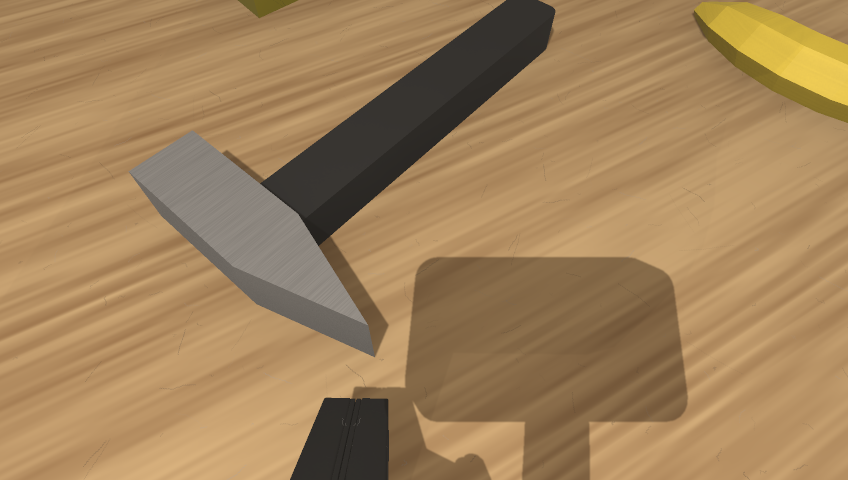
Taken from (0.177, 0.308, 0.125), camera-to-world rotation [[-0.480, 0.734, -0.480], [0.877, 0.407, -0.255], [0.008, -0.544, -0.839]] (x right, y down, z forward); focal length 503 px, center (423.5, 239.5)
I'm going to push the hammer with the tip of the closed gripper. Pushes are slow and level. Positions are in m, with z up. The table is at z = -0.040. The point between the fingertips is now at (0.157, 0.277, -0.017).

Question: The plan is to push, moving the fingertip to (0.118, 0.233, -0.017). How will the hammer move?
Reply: It slides, and turns counterclockwise by about 20° (seen from above).

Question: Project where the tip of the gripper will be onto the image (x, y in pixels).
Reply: (308, 251)
